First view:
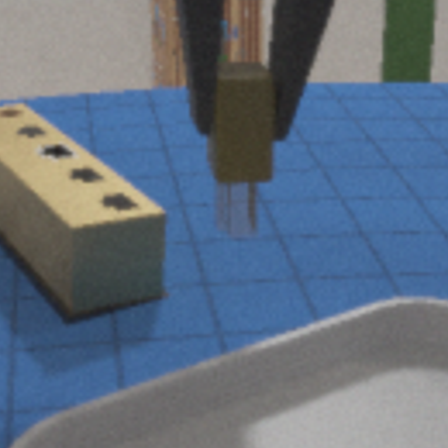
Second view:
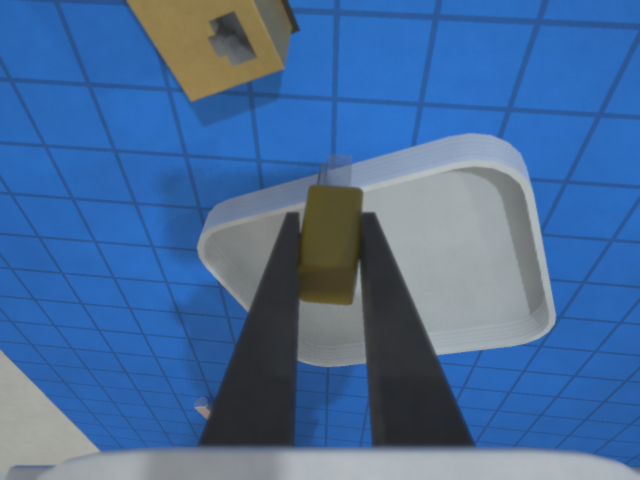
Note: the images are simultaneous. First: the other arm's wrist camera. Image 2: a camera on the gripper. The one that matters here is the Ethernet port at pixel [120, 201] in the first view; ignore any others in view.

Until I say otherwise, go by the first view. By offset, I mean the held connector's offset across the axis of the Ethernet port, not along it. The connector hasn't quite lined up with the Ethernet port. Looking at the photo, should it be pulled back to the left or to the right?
It should be pulled back to the left.
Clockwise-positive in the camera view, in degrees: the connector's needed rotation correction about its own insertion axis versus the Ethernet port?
-21°
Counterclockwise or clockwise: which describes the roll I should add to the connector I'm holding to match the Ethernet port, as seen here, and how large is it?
Counterclockwise, 21°.
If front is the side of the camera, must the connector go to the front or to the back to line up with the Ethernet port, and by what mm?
To the back, 29.9 mm.
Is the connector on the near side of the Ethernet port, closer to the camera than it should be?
Yes
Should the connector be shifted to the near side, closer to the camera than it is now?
No
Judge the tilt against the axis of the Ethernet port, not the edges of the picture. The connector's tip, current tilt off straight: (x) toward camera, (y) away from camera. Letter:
y
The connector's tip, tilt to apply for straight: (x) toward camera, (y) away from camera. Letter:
x
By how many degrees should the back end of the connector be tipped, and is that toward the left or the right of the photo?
4°, toward the right.
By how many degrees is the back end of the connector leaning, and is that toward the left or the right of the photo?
4°, toward the left.
